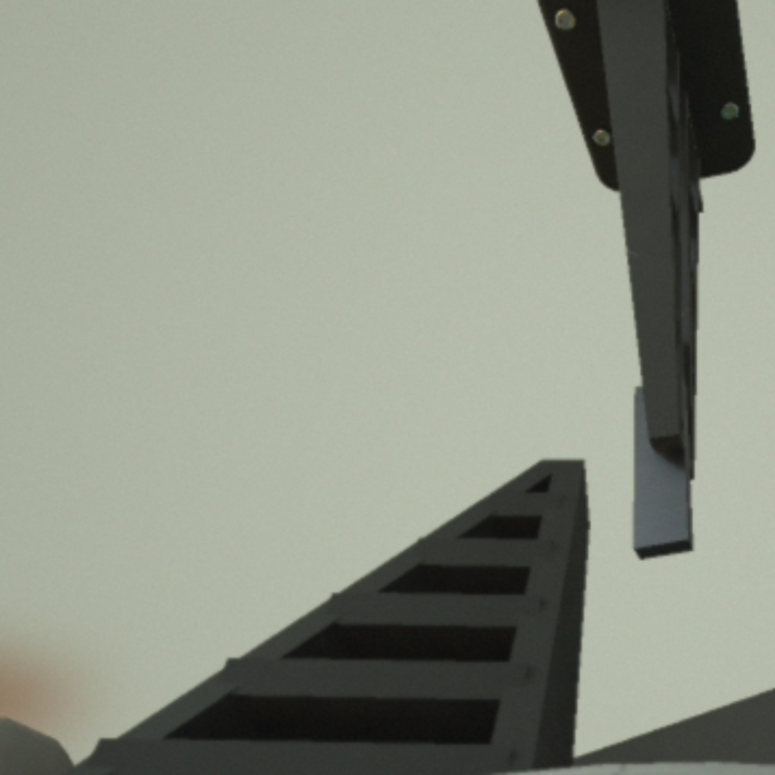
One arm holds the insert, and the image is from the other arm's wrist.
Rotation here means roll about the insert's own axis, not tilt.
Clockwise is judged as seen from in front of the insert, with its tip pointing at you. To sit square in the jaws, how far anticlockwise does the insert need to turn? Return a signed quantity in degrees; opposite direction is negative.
-5
